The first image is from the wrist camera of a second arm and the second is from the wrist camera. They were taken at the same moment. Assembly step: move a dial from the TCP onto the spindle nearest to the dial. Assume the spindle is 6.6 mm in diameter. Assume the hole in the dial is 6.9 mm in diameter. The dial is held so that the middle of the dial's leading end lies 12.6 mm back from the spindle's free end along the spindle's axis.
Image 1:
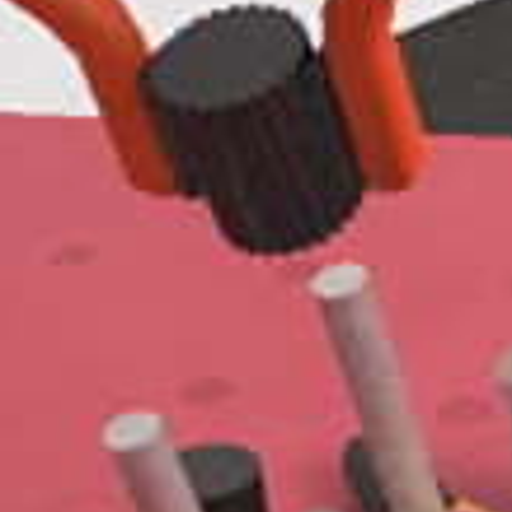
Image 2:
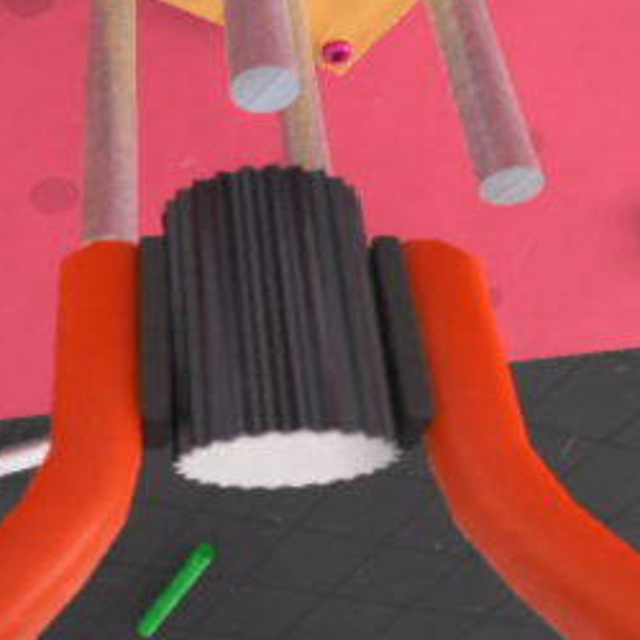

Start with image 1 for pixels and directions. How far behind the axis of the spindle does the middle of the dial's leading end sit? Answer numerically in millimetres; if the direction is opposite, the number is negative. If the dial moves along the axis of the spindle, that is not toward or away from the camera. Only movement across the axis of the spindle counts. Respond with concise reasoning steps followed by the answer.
Image 1: leading end at [291, 203], spindle at [339, 280]
Image 2: leading end at [259, 211], spindle at [264, 90]
Let g be the gap along the axis, d the offset away from image 1's camera, and s the offset to the right in image 1
s ≈ -2.3 mm
In image 1 it looks 9.8 mm out along the axis: 0.84 g + 0.54 d = 9.8
In image 2 it looks 10.7 mm out along the axis: 0.74 g - 0.63 d - 0.23 s = 10.7
Solving: g = 12.6 mm, d = -1.4 mm
Final answer: -1.4

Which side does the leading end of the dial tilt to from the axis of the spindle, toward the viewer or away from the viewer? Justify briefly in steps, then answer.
Leading end at [291, 203]
20 mm back along its center line: [232, 66]
If it were straight, that would be at [237, 48]
The difference has a component of 12.9 px toward the viewer
At about 4.35 px/mm, that's 12.9 / 4.35 = 3.0 mm
Its tail end leans asin(3.0 / 20) = 9° that way, so its leading end points away from the viewer
Final answer: away

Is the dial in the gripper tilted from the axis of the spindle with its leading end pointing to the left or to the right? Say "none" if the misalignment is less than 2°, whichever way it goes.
right

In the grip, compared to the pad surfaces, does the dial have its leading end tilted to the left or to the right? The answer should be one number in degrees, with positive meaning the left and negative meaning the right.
2
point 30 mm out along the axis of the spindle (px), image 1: [263, 58]
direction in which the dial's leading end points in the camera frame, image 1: [0.17, 0.60, 0.78]
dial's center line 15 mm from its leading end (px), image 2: [277, 379]
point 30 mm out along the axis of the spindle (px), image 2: [299, 383]
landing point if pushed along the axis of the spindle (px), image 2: [248, 105]
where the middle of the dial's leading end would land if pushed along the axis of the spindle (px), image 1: [322, 291]

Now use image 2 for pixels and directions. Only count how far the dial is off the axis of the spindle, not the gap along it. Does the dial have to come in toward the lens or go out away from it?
in

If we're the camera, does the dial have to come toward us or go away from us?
toward us
